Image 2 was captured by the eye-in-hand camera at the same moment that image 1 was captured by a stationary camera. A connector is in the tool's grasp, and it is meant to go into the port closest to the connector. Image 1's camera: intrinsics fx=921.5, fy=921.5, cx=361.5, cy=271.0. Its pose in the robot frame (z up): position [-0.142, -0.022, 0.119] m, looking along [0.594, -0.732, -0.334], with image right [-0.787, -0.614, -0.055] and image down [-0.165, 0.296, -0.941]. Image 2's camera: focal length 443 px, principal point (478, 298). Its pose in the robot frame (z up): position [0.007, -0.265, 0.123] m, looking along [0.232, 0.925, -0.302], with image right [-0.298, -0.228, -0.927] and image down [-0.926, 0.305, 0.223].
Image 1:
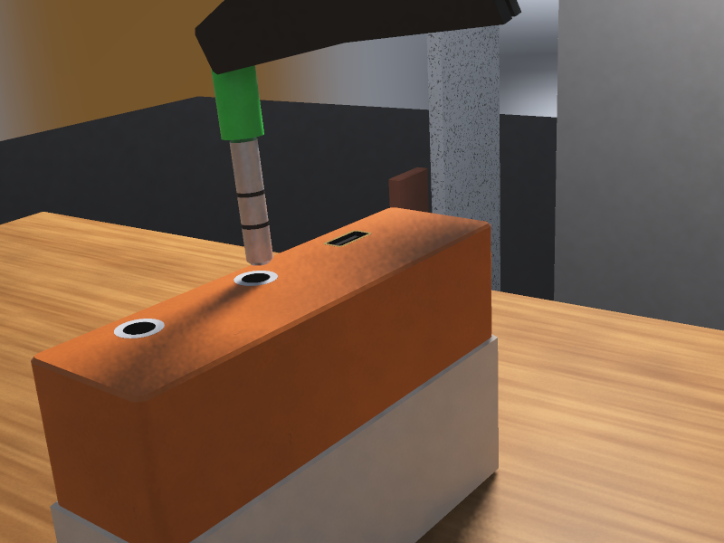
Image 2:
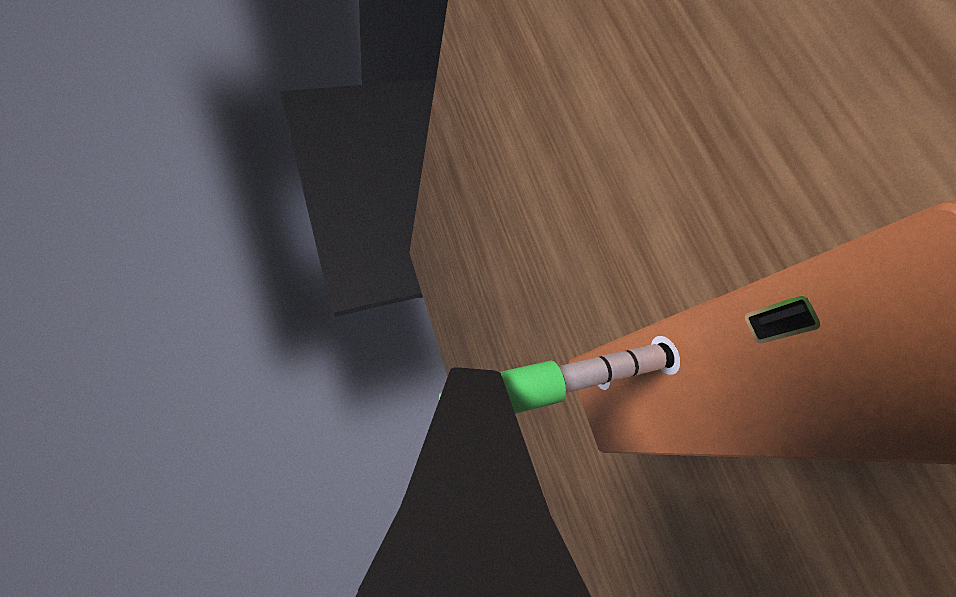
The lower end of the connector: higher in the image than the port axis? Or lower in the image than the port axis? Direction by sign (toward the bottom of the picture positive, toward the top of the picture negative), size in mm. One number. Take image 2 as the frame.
-0.2

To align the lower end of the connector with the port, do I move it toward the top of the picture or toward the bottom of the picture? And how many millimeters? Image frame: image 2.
Down, 0.2 mm

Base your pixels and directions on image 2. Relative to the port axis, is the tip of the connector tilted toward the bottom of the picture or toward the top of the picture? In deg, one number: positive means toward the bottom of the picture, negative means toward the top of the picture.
+4

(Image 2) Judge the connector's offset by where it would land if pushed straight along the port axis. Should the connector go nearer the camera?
No

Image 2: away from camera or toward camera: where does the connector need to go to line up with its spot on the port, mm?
away from camera, 2.2 mm
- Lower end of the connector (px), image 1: (260, 263)
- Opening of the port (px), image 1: (255, 278)
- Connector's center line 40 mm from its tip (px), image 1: (236, 91)
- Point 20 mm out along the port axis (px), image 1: (247, 195)
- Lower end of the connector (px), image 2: (660, 355)
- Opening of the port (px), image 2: (665, 355)
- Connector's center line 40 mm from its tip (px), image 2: (515, 390)
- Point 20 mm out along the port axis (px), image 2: (600, 376)
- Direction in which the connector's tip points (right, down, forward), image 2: [0.94, -0.16, 0.29]
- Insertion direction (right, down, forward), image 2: [0.93, -0.22, 0.30]
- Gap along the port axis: 3.1 mm
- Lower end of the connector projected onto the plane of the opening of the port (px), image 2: (670, 352)
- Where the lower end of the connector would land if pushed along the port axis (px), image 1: (261, 275)

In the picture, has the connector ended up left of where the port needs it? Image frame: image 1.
No

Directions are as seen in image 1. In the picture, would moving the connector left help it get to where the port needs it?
Yes

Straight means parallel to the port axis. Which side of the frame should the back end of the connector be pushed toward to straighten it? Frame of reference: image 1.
Right
